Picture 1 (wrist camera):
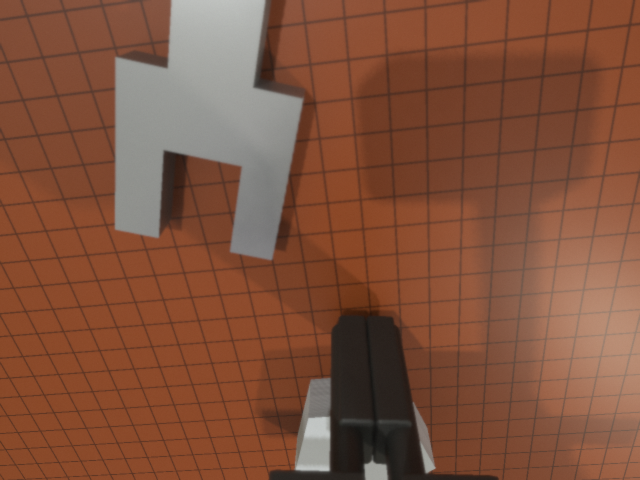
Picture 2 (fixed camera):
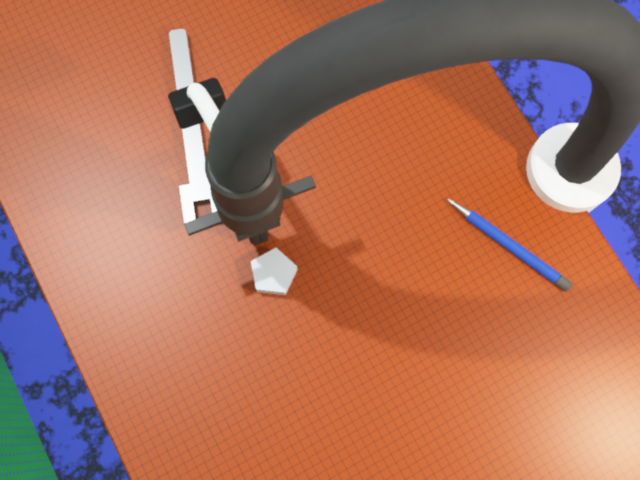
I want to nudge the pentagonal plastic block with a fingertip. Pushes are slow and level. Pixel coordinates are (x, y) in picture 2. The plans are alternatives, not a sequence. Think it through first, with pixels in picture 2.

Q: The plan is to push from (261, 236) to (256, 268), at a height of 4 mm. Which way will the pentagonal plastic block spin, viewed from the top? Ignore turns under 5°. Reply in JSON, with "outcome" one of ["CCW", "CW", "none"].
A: Center of mass: (273, 272)
Looking along the push, its line passes 17 mm right of the center of mass.
Pushing on the right turns it counterclockwise.
Answer: {"outcome": "CCW"}

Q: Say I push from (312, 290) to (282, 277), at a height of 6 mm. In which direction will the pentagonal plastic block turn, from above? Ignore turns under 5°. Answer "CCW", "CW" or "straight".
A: Center of mass: (273, 272)
The line of the push goes through the center of mass.
That leaves almost no lever to turn it.
Answer: straight

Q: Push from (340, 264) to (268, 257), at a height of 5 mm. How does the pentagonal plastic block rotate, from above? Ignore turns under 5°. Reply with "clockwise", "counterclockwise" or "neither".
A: Center of mass: (273, 272)
Looking along the push, its line passes 15 mm right of the center of mass.
Pushing on the right turns it counterclockwise.
Answer: counterclockwise

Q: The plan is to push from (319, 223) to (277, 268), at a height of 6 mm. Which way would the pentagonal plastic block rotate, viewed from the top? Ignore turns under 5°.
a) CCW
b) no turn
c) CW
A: Center of mass: (273, 272)
The line of the push goes through the center of mass.
That leaves almost no lever to turn it.
Answer: b

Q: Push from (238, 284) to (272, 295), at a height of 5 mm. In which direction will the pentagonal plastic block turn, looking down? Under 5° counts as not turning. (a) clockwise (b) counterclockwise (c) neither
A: Center of mass: (273, 272)
Looking along the push, its line passes 21 mm right of the center of mass.
Pushing on the right turns it counterclockwise.
Answer: b

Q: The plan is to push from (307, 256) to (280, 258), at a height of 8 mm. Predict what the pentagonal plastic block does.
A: Center of mass: (273, 272)
Looking along the push, its line passes 13 mm right of the center of mass.
Pushing on the right turns it counterclockwise.
Answer: It slides, and turns counterclockwise by about 15° (seen from above).
